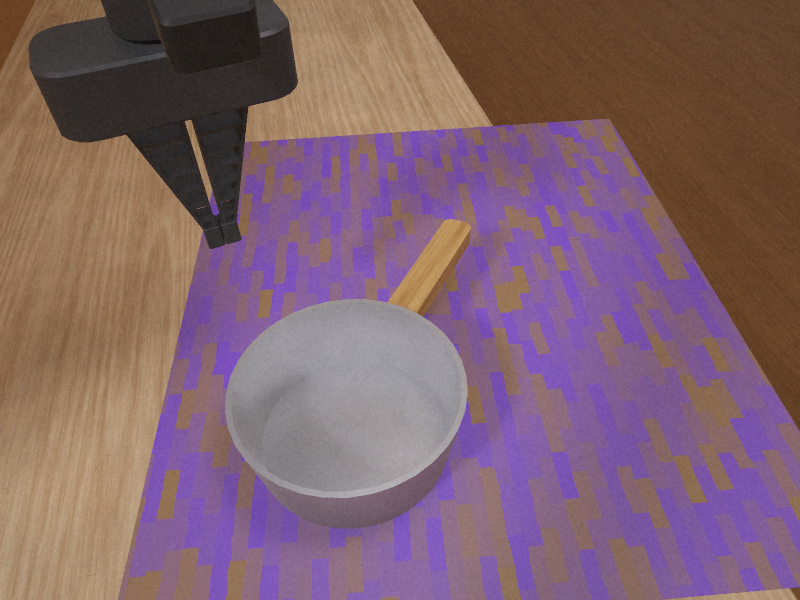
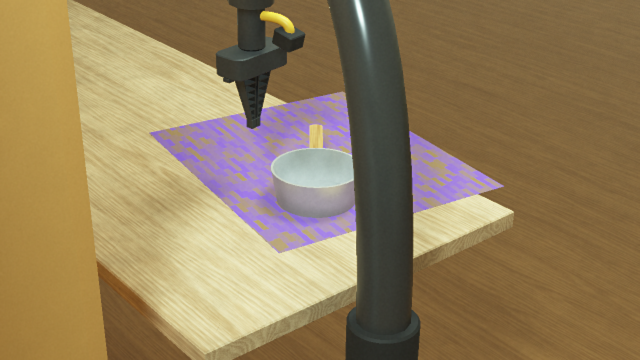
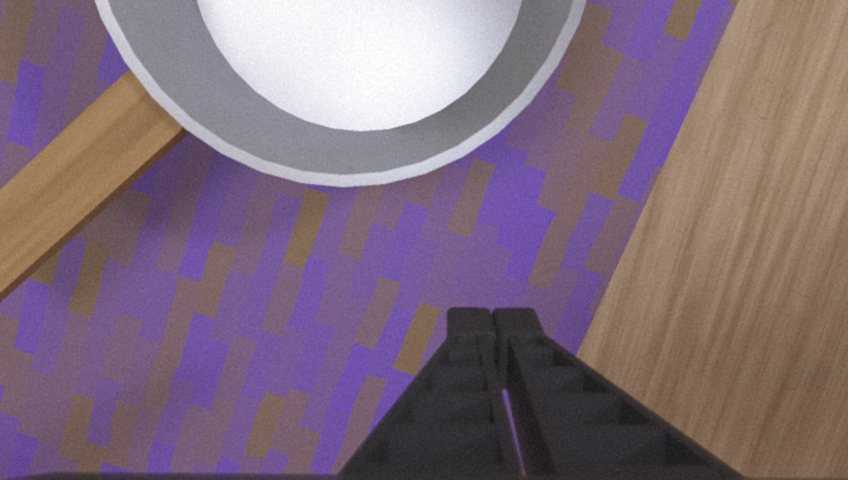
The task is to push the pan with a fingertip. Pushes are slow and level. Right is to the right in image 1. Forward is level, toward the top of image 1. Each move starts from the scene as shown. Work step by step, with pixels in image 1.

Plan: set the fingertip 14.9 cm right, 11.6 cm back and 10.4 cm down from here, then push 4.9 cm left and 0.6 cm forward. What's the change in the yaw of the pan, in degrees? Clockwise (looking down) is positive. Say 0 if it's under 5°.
Center of mass: (356, 410)
Path: (477, 497) to (394, 489)
Looking along the push, its line passes 4.4 cm left of the center of mass.
Pushing on the left turns it clockwise.
Answer: 24

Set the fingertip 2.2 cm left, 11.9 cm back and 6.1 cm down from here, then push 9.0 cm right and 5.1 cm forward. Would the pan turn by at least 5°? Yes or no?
Center of mass: (356, 410)
Path: (165, 469) to (338, 389)
Looking along the push, its line passes 0.1 cm left of the center of mass.
That leaves almost no lever to turn it.
Answer: No

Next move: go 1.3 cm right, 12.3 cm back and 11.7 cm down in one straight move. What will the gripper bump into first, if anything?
Path of the gripper's tip: (223, 239) to (249, 521)
Height above the table: 10.9 cm to -0.7 cm
After 7.9 cm, a finger hits the pan at (240, 361).
Answer: The pan

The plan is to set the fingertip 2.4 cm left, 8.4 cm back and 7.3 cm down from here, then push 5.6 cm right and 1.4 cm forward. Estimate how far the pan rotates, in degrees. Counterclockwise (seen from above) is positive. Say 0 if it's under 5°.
Center of mass: (356, 410)
Path: (183, 426) to (280, 405)
Looking along the push, its line passes 0.4 cm left of the center of mass.
That leaves almost no lever to turn it.
Answer: 0

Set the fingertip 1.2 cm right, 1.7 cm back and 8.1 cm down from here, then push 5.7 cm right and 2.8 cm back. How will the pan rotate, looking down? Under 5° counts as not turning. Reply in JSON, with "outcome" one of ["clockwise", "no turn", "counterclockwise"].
Center of mass: (356, 410)
Path: (264, 347) to (345, 379)
Looking along the push, its line passes 1.3 cm left of the center of mass.
Pushing on the left turns it clockwise.
Answer: {"outcome": "clockwise"}
